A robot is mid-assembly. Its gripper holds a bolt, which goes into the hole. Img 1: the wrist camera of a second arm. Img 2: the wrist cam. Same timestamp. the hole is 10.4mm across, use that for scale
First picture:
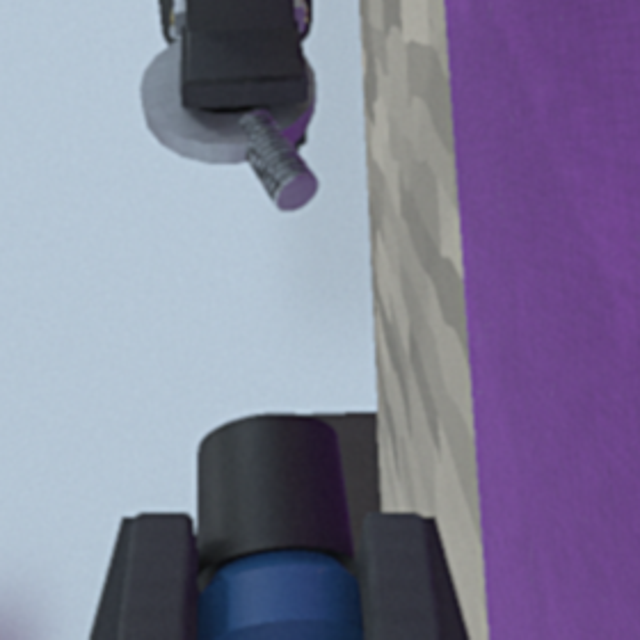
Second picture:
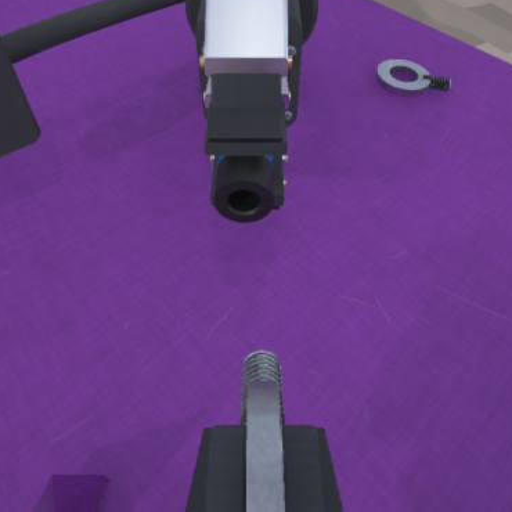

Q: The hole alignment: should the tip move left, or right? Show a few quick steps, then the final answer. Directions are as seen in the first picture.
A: Tip at (297, 194), hole at (268, 447)
Gap along the axis ≈ 48.5 mm
Pushed straight in, it lands at (332, 460)
Its miss has a component of 62.5 px right
Scale that way ≈ 7.17 px/mm
Offset = 62.5 / 7.17 = 8.7 mm
Answer: Left

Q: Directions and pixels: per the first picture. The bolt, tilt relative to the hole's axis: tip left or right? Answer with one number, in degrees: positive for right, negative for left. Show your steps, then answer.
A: Tip at (297, 194)
20 mm back along its center line: (253, 128)
If it were straight, that would be at (288, 120)
The difference has a component of 34.9 px left
At about 4.74 px/mm, that's 34.9 / 4.74 = 7.4 mm
Its tail end leans asin(7.4 / 20) = 22° that way, so its tip points right
Answer: 22

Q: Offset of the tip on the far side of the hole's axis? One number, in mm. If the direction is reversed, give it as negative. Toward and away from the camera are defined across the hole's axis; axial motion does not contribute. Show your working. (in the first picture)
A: The first picture: tip at (297, 194), hole at (268, 447)
The second picture: tip at (261, 365), hole at (244, 202)
Let g be the gap along the axis, d the offset away from the first picture's camera, and s the offset to the right in the first picture
s ≈ 8.7 mm
In the first picture it looks 41.9 mm out along the axis: 0.91 g - 0.4 d + 0.02 s = 41.9
In the second picture it looks 6.2 mm across the axis (right is positive): 1.0 d - 0.02 s = 6.2
Solving: g = 48.7 mm, d = 6.4 mm
Answer: 6.4
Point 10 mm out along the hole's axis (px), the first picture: (263, 376)
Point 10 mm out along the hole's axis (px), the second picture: (243, 226)
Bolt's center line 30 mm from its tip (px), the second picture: (263, 480)
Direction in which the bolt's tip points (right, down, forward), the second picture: [-0.02, -0.29, 0.96]
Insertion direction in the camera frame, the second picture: [0.00, -0.62, 0.79]
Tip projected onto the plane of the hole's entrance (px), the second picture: (261, 221)
